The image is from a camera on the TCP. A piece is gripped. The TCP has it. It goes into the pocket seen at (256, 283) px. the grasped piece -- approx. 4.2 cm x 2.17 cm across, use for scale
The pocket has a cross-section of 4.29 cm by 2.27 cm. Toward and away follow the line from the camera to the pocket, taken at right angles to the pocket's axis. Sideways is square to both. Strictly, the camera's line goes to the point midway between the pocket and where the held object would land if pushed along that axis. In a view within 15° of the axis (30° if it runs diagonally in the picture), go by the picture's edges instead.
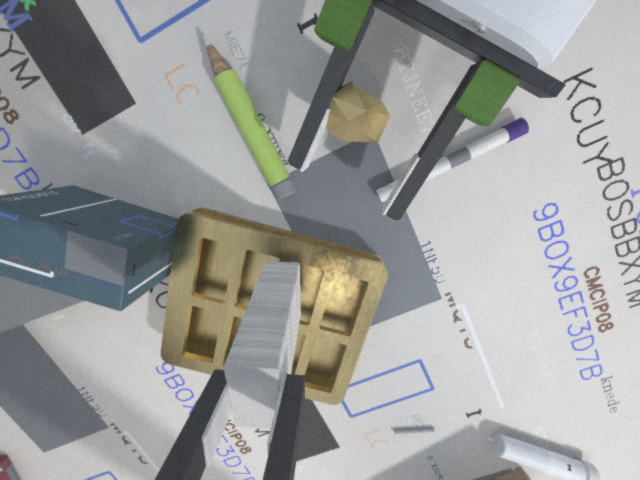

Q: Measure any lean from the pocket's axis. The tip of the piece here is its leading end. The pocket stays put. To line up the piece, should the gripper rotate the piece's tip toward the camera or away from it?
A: Rotate the tip 11° away from the camera.
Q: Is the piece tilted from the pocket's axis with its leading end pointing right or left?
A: left
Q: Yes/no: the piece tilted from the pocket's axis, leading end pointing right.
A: no
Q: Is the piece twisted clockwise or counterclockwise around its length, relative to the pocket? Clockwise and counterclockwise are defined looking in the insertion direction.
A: counterclockwise
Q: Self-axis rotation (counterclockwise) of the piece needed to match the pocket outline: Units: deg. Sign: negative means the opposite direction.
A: -13
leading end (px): [283, 289]
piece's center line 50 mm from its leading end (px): [267, 351]
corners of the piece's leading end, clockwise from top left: [264, 260], [299, 262], [300, 314], [268, 313]
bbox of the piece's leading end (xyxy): [264, 260, 300, 314]
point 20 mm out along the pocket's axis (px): [248, 297]
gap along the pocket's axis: 0.57 cm
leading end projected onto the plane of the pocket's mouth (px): [284, 285]
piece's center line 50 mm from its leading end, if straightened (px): [265, 334]
